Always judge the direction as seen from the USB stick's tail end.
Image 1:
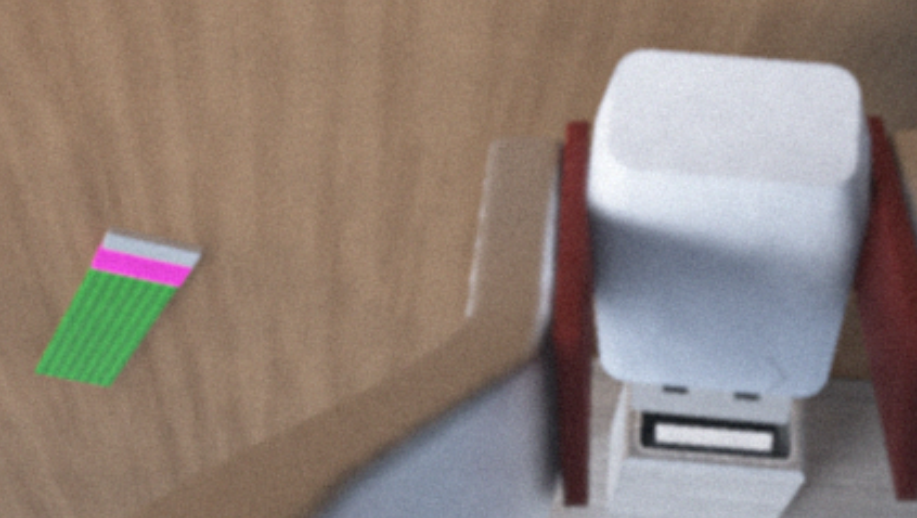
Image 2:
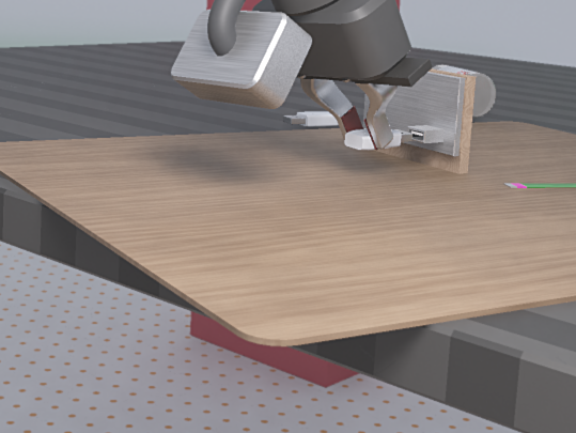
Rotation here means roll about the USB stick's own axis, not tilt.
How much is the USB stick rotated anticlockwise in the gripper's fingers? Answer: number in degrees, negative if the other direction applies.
-7
